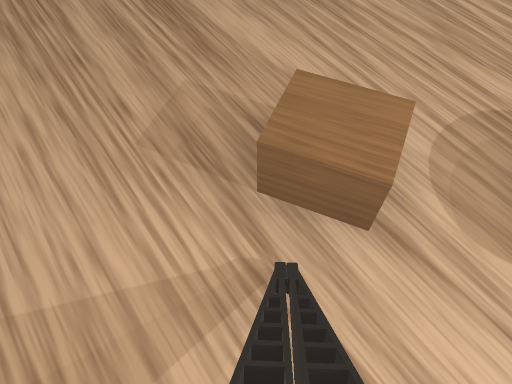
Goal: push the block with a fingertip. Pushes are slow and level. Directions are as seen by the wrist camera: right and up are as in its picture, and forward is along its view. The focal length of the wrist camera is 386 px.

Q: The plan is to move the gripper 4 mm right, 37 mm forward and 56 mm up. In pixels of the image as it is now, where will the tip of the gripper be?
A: [287, 159]

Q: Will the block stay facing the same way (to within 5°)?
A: No.
